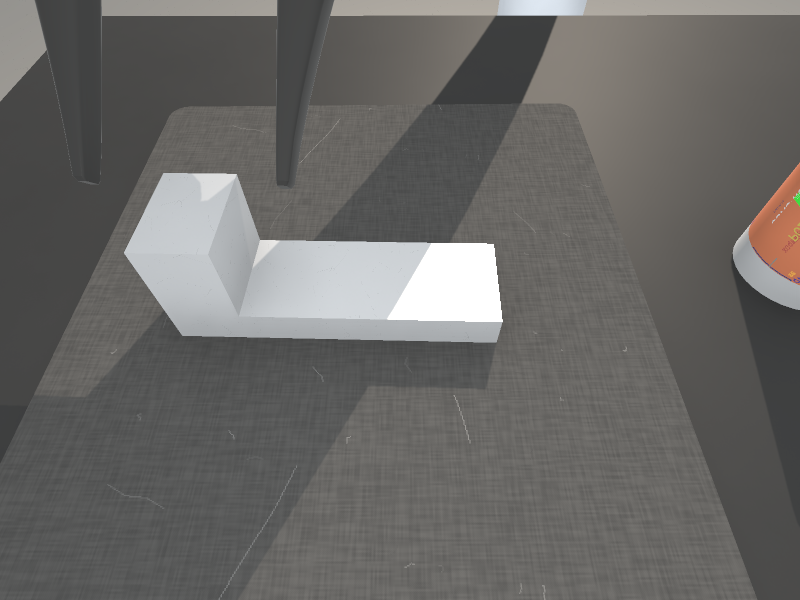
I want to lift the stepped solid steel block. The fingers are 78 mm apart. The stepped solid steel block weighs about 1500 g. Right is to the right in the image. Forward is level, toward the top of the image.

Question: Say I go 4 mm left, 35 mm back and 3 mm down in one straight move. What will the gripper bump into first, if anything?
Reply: Nothing
